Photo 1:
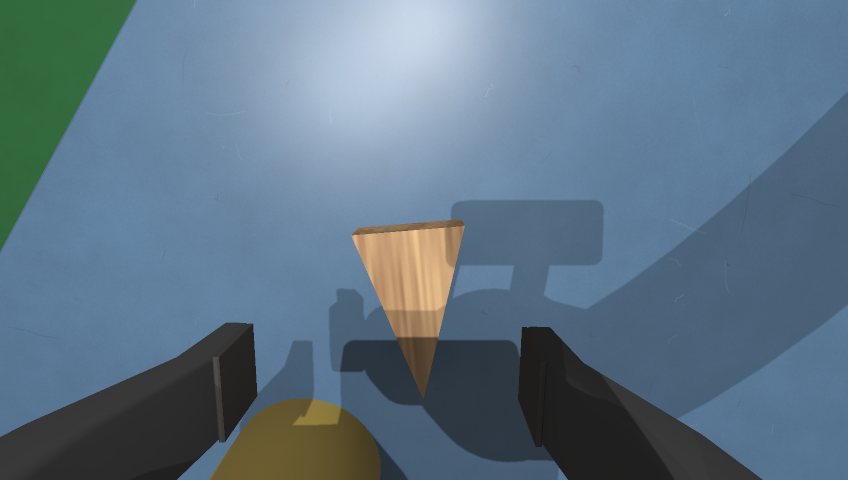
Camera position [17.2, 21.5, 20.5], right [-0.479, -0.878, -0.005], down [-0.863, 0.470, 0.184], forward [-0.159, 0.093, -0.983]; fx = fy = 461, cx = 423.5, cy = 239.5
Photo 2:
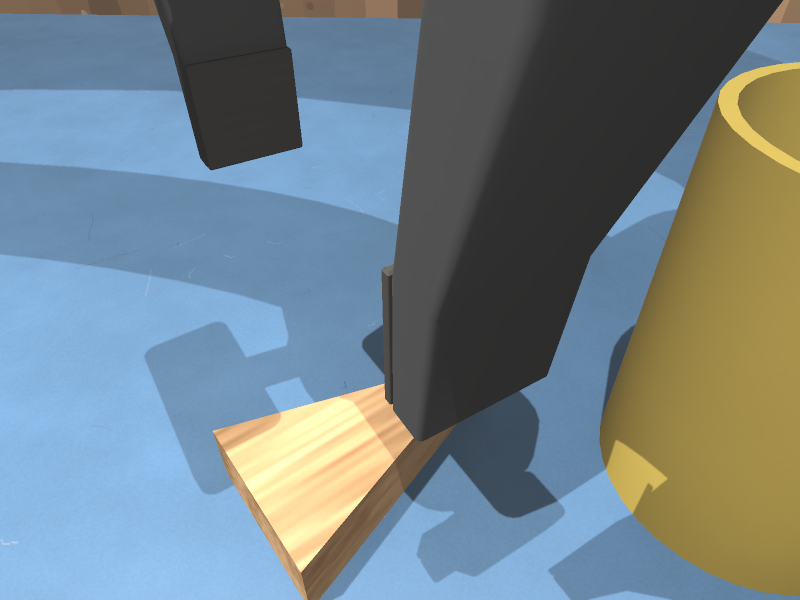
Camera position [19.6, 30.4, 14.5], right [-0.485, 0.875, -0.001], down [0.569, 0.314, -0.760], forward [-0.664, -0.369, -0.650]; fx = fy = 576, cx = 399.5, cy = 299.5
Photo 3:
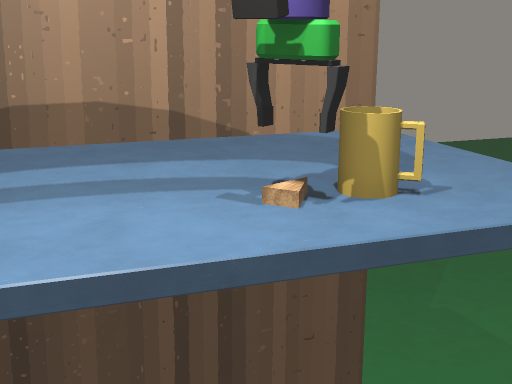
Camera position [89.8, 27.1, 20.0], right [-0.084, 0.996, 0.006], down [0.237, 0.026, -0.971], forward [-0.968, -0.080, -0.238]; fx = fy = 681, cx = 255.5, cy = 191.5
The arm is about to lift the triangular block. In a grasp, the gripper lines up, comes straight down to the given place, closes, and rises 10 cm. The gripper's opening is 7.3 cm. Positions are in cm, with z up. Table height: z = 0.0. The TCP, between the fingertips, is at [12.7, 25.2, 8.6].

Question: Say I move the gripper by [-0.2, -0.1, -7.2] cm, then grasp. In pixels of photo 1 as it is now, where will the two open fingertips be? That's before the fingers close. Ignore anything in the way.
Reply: [321, 289] and [490, 292]

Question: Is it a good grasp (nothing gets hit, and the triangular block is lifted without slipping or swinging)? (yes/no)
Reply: yes

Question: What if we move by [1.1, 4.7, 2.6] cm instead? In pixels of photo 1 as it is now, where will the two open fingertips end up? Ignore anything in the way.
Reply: [13, 463] and [335, 468]

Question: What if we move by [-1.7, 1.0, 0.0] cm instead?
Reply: [257, 424] and [513, 428]

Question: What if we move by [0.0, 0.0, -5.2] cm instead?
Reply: [303, 301] and [492, 304]

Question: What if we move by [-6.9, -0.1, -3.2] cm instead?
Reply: [389, 475] and [588, 478]
